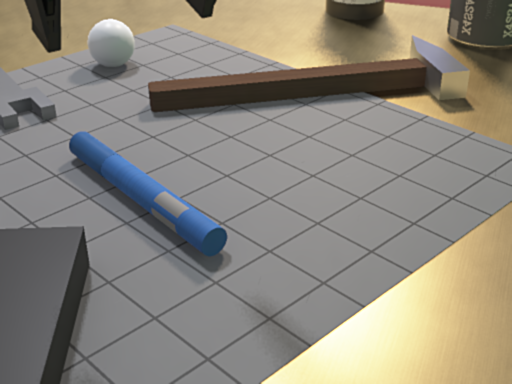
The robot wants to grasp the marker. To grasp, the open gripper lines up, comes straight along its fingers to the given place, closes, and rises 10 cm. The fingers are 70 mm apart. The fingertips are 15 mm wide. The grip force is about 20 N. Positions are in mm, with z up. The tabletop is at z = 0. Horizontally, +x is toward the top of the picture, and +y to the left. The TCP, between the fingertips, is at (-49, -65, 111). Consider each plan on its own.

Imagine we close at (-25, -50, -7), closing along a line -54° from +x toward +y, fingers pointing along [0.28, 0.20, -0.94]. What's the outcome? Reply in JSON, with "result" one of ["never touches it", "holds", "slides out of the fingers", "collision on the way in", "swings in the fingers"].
{"result": "collision on the way in"}

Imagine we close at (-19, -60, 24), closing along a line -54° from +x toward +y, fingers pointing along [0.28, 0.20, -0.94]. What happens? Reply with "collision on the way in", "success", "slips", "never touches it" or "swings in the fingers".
never touches it

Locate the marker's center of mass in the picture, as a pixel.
(139, 186)

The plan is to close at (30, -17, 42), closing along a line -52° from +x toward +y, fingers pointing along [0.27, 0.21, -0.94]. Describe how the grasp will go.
The fingers miss it, and close on air.

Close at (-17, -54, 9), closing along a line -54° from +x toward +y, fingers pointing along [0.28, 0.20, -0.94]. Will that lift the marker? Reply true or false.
true

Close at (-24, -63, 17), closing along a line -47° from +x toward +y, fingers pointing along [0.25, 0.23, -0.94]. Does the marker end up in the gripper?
No
